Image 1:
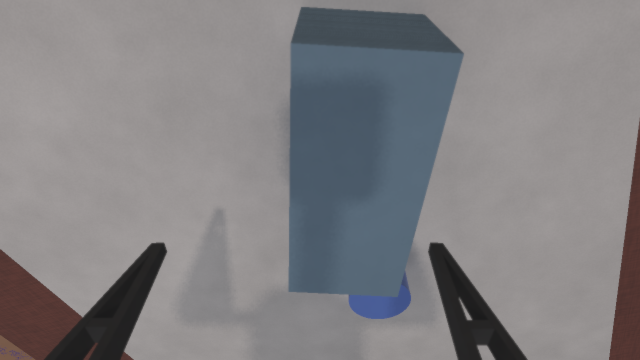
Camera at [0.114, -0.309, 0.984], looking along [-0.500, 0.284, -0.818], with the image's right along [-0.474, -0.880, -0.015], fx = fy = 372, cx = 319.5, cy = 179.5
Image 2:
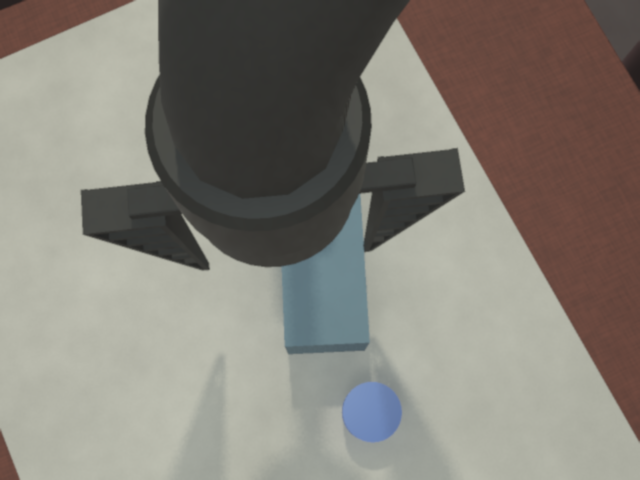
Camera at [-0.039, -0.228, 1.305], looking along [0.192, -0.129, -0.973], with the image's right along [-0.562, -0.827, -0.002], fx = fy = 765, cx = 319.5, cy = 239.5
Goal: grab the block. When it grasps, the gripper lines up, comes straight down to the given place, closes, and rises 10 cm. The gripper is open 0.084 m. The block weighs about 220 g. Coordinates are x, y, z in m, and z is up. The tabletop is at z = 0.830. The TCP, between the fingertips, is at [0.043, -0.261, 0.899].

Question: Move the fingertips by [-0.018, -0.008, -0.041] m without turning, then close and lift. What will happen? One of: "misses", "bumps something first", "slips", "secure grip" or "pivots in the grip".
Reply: secure grip

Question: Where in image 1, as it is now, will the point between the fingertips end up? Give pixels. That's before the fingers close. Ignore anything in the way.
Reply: [339, 198]

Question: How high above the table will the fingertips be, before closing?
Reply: 0.029 m

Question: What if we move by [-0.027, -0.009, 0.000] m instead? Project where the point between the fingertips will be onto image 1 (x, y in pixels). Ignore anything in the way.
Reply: [357, 289]

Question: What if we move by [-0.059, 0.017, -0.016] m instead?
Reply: [333, 318]
